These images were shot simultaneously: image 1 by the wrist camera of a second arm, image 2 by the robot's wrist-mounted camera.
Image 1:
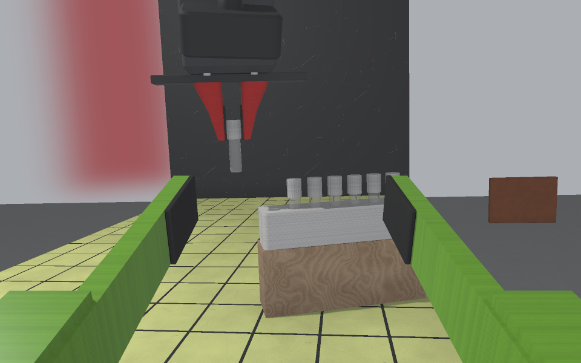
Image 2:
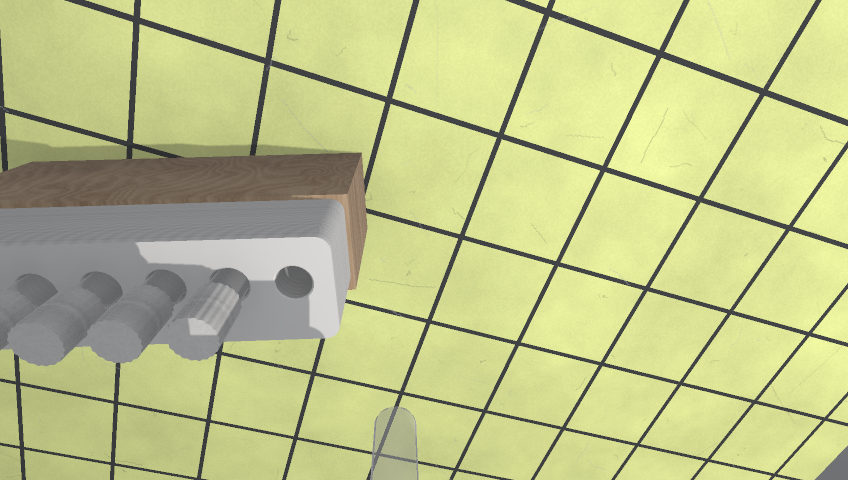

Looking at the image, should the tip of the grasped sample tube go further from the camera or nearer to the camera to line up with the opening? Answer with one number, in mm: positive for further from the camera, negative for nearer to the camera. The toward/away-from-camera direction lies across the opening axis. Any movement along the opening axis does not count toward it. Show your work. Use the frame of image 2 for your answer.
Image 2: leading end at (395, 421), opening at (293, 283)
Image 1: leading end at (236, 171), opening at (274, 209)
Let g be the gap along the axis, d the offset away from image 2's camera, and s the offset to the right in image 2
s ≈ 30.0 mm
In image 2 it looks 19.7 mm out along the axis: 0.54 g + 0.82 d - 0.19 s = 19.7
In image 1 it looks 31.4 mm out along the axis: 0.98 g + 0.18 d + 0.02 s = 31.4
Solving: g = 29.3 mm, d = 11.7 mm
Answer: -11.7
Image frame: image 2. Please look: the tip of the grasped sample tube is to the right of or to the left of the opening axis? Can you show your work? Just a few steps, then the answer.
Leading end at (395, 421), opening at (293, 283)
Gap along the axis ≈ 29.2 mm
Pushed straight in, it lands at (397, 339)
Its miss has a component of 112.8 px to the right
Scale that way ≈ 3.75 px/mm
Offset = 112.8 / 3.75 = 30.1 mm
Answer: Right
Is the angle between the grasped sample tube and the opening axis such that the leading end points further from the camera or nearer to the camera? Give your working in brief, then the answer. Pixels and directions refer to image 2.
If it were straight, the grasped sample tube would be seen about 46° from end-on
It's seen about 43° from end-on
Its back end leans 46 - 43 = 3° nearer to the camera, so its leading end points further from the camera
Answer: Further
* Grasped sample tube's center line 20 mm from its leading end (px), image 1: (234, 146)
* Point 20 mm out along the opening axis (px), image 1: (272, 183)
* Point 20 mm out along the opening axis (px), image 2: (273, 328)
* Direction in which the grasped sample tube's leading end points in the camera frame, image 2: [-0.04, -0.36, 0.93]
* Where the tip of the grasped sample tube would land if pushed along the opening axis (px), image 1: (238, 207)
